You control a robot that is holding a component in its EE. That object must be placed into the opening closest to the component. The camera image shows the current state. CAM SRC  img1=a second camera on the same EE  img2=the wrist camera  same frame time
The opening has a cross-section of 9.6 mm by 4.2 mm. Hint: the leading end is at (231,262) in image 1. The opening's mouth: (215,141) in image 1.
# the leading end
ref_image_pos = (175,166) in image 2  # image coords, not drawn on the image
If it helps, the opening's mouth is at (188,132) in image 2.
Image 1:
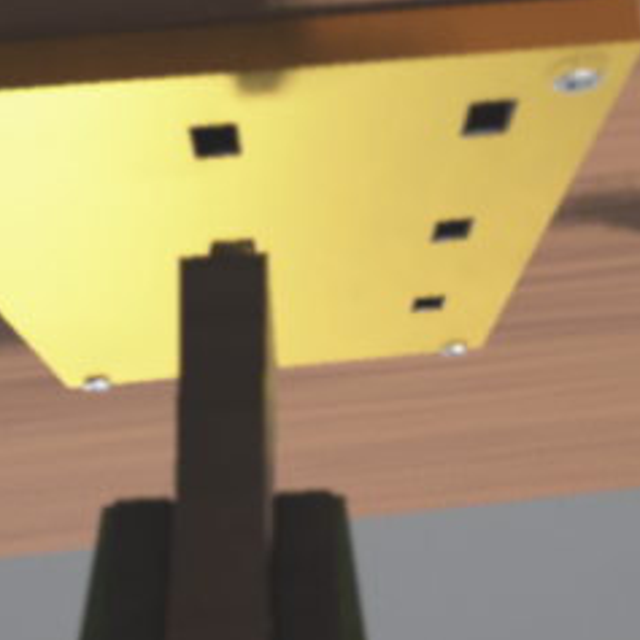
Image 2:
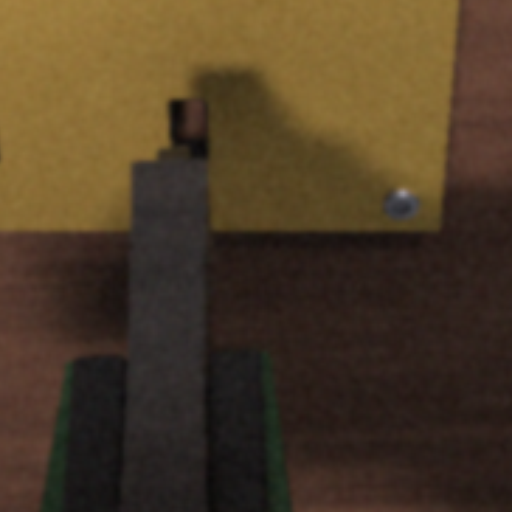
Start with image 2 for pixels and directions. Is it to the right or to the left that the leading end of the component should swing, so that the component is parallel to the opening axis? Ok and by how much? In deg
Right, 6 degrees

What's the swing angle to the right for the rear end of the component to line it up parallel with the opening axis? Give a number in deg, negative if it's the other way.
-6

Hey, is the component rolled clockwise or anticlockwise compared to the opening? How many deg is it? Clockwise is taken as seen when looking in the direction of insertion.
0 degrees

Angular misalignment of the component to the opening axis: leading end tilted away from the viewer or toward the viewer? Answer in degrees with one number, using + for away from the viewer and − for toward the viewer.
-18

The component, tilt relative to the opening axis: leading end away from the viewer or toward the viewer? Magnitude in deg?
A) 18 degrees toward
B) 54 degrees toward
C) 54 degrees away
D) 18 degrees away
A

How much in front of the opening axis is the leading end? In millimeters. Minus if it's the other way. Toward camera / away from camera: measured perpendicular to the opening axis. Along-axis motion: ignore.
4

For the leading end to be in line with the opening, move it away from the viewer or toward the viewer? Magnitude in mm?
Away, 4 mm
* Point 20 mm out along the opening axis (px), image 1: (227,343)
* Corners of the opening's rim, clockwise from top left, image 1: (190,126), (234,123), (239,155), (198,159)
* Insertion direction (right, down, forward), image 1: [-0.10, -0.90, 0.42]
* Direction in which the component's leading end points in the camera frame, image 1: [-0.05, -0.73, 0.68]
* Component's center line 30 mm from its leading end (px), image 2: (171,421)
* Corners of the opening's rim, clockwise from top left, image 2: (170,101), (203,101), (206,161), (174,161)
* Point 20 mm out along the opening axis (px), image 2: (176,240)
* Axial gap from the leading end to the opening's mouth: 11 mm
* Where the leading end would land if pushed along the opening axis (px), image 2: (182,109)
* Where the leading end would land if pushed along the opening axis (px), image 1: (224,153)
